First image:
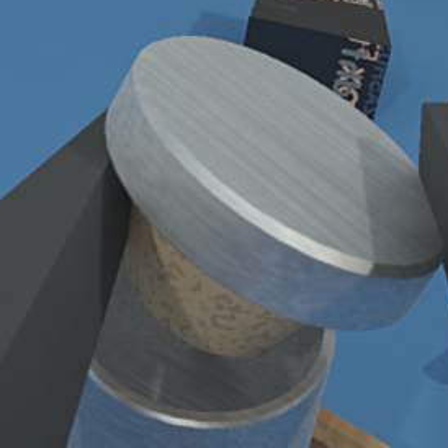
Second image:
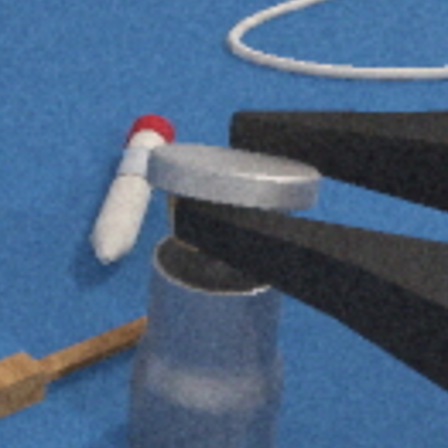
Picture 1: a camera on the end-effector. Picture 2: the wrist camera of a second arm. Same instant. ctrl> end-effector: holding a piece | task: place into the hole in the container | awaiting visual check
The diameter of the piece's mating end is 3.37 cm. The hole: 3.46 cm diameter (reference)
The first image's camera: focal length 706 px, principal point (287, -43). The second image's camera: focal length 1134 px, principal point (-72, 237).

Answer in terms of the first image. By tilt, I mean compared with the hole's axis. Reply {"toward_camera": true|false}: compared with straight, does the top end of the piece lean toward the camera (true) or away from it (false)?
{"toward_camera": false}

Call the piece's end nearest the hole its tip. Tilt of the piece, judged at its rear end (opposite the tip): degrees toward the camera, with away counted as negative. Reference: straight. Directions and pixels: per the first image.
-2.1°

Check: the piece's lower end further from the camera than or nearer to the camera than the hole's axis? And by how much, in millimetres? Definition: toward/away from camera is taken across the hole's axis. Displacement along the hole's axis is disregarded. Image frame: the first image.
further, 0.3 mm
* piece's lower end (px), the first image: (208, 277)
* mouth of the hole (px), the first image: (204, 303)
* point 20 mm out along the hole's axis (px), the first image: (230, 180)
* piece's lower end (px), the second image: (218, 245)
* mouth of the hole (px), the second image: (218, 258)
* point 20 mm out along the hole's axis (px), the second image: (225, 197)
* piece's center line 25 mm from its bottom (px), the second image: (234, 160)
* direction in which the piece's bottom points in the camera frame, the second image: [-0.11, 0.96, 0.24]
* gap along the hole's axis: 4.2 mm
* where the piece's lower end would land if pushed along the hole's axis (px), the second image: (217, 258)
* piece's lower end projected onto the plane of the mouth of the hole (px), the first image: (203, 302)

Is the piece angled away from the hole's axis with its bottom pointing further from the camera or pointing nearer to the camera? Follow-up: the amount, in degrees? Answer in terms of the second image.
nearer, 17.9°
